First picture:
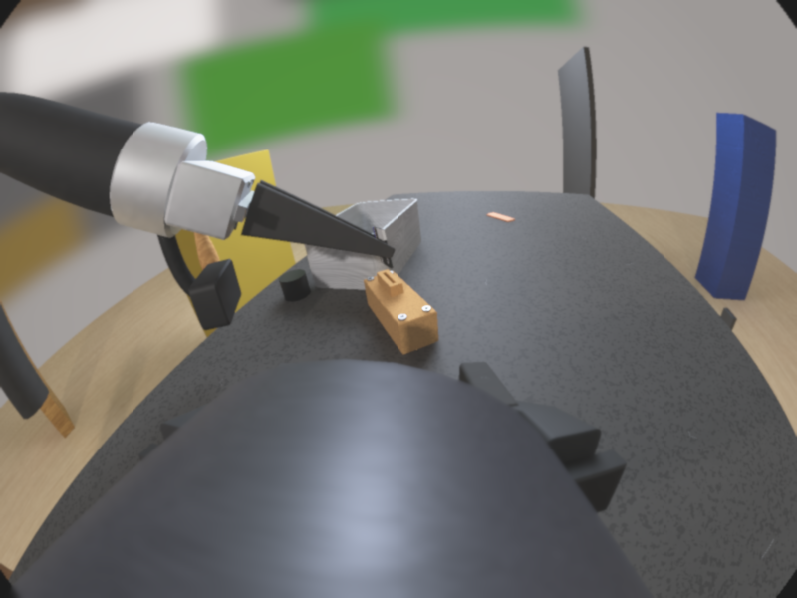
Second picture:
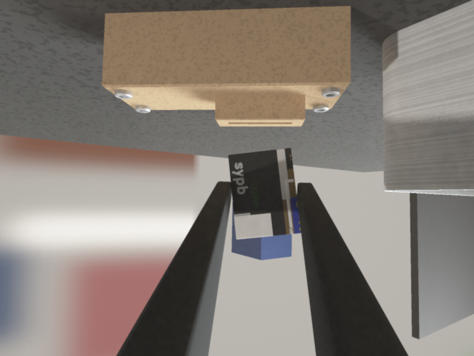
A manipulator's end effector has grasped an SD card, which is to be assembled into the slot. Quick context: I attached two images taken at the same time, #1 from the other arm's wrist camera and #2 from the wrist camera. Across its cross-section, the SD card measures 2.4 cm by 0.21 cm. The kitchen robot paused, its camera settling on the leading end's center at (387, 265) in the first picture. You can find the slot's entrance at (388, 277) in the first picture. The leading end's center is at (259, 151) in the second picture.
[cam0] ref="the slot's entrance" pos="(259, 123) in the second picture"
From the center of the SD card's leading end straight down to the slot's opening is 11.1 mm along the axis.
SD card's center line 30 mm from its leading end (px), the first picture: (378, 230)
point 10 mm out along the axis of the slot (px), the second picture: (259, 149)
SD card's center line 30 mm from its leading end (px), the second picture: (267, 230)
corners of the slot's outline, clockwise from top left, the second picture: (227, 122), (292, 122), (291, 124), (228, 124)
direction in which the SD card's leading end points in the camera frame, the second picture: [-0.10, -0.99, 0.12]
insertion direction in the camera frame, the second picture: [0.02, -1.00, 0.06]
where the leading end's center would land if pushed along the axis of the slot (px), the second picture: (259, 123)
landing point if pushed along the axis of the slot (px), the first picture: (388, 277)
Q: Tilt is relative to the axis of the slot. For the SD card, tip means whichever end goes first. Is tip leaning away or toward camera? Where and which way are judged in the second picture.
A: away
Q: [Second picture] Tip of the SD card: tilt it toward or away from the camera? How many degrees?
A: Toward, 3°
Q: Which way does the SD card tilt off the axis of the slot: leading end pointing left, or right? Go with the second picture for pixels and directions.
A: left
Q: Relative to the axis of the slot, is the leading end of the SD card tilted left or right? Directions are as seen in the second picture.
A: left
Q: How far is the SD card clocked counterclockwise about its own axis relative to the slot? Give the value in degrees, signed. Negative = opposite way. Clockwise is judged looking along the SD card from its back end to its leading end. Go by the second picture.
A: 0
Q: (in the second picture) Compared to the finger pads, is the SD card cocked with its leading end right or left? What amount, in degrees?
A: left, 7°
